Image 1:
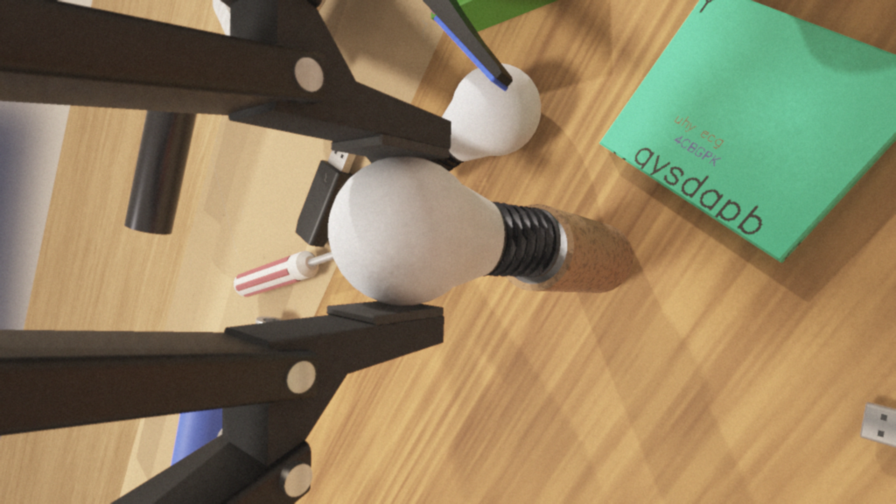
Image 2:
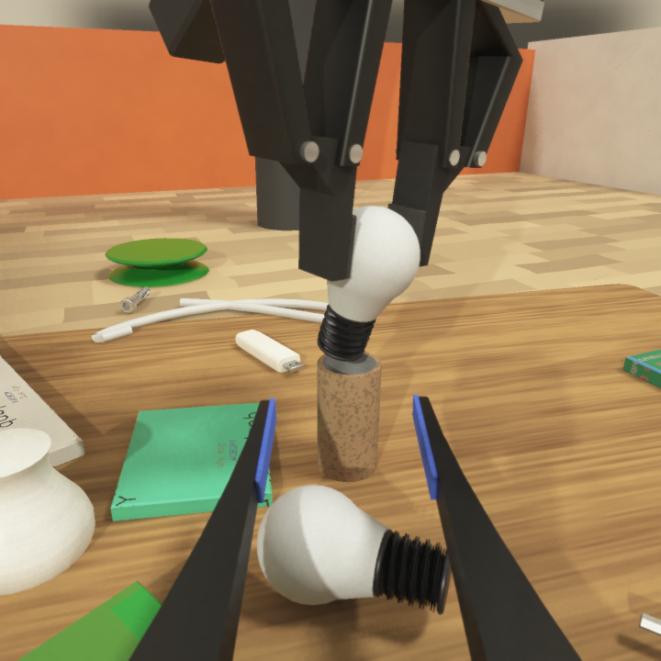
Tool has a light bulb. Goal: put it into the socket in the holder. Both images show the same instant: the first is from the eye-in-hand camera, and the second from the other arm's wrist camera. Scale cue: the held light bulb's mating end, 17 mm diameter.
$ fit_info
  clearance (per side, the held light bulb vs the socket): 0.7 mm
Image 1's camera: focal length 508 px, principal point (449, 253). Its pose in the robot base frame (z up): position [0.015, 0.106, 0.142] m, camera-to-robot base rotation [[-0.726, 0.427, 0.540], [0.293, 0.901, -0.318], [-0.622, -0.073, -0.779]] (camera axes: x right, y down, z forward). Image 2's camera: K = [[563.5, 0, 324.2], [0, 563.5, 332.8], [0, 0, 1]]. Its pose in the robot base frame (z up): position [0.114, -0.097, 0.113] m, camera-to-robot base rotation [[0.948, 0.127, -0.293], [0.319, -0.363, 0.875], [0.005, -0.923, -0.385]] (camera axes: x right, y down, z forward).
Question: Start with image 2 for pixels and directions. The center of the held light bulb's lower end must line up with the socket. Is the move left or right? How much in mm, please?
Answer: Right, 3 mm

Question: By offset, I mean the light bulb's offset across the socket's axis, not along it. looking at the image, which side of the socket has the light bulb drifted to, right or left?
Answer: left
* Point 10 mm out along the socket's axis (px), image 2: (350, 335)

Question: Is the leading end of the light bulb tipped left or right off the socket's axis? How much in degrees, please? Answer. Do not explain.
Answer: Left, 14.6°
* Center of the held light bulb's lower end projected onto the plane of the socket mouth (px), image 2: (339, 359)
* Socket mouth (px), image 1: (533, 247)
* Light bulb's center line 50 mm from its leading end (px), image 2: (385, 213)
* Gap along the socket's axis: 5 mm

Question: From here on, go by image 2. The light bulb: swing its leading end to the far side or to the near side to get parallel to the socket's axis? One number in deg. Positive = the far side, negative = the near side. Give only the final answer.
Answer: -12.1

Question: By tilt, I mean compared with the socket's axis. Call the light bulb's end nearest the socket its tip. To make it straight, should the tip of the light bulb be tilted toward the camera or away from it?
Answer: The tip should be tilted 12.1° toward the camera.
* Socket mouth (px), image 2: (349, 362)
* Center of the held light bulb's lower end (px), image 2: (339, 346)
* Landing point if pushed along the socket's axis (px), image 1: (547, 244)

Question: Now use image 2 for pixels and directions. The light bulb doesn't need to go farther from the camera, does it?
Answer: No, it doesn't.

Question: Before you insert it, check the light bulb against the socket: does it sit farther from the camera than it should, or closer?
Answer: Farther
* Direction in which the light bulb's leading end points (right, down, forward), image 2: [-0.25, 0.79, 0.56]
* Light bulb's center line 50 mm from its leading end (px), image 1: (336, 225)
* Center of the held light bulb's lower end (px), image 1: (537, 242)

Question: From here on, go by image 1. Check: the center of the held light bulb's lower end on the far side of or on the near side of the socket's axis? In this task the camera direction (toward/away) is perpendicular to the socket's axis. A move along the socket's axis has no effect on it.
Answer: Near side
